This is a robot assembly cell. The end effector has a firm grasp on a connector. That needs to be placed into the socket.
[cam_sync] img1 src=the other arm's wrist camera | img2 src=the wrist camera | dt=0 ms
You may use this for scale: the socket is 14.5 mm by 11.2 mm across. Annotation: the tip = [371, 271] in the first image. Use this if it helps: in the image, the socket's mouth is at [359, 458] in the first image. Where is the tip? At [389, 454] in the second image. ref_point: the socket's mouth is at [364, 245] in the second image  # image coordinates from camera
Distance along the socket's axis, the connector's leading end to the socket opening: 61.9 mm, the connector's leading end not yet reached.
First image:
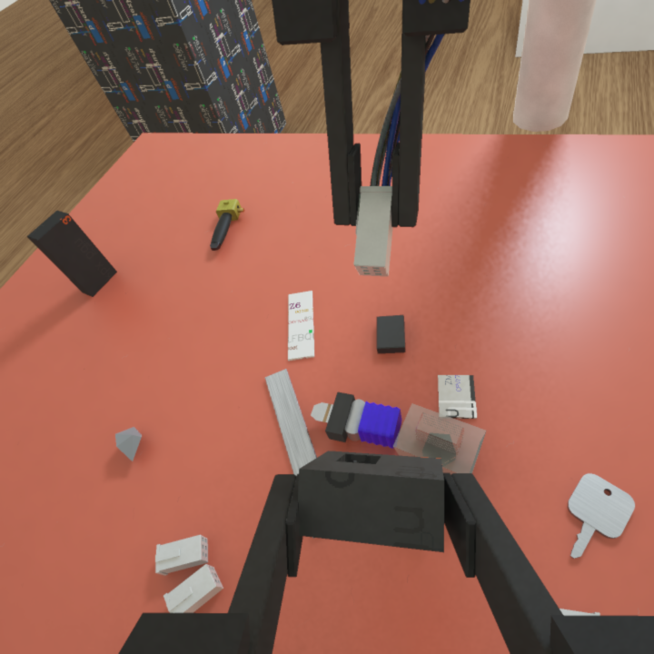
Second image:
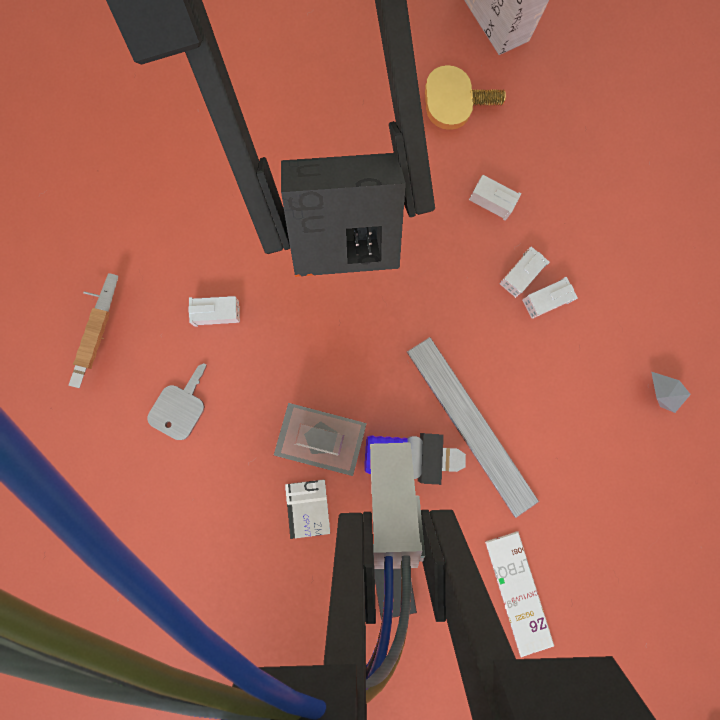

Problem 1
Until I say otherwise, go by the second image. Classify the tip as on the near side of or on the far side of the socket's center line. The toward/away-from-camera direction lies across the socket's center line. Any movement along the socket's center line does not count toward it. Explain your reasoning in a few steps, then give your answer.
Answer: The second image: tip at [389, 454], socket at [364, 245]
The first image: tip at [371, 271], socket at [359, 458]
Let g be the gap along the axis, d the offset away from the second image's camera, and s the offset to the right in the second image
s ≈ -1.8 mm
In the second image it looks 57.4 mm out along the axis: 0.65 g + 0.76 d + 0.01 s = 57.4
In the first image it looks 64.6 mm out along the axis: 0.99 g + 0.16 d + 0.01 s = 64.6
Solving: g = 61.6 mm, d = 22.9 mm
Answer: far side
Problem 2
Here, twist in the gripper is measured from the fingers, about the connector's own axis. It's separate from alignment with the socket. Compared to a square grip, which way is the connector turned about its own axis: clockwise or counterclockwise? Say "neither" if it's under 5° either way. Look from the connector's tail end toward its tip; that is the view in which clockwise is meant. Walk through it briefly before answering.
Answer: Across its tip, its midline runs from [370, 454] to [409, 453]
Square in the fingers, that would run from [370, 454] to [409, 453]
So it's rolled about 0°
Answer: neither
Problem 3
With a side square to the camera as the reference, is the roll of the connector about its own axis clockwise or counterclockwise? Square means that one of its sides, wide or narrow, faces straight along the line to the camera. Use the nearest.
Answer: clockwise
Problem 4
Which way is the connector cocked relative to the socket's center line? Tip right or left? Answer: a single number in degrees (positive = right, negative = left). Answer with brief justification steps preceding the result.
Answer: Tip at [389, 454]
20 mm back along its center line: [394, 525]
If it were straight, that would be at [400, 525]
The difference has a component of 5.8 px left
At about 3.9 px/mm, that's 5.8 / 3.9 = 1.5 mm
Its tail end leans asin(1.5 / 20) = 4° that way, so its tip points right
Answer: 4
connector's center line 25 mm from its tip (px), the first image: [378, 204]
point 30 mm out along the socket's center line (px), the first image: [361, 356]
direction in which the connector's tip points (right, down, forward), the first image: [-0.10, 0.99, -0.11]
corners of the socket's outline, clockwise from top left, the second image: [345, 228], [382, 225], [381, 261], [347, 264]
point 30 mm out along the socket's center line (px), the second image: [375, 316]
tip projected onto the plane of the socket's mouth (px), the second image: [366, 294]
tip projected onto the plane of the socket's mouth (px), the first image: [368, 448]
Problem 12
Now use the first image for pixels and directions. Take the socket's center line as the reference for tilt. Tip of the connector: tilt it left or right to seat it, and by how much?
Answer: Right by 4°
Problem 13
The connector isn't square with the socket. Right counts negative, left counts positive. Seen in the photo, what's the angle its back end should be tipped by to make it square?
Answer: 4°
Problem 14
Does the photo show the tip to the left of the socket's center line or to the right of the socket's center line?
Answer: right
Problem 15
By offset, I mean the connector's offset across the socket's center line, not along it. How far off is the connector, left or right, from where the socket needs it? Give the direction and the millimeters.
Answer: 2.6 mm right
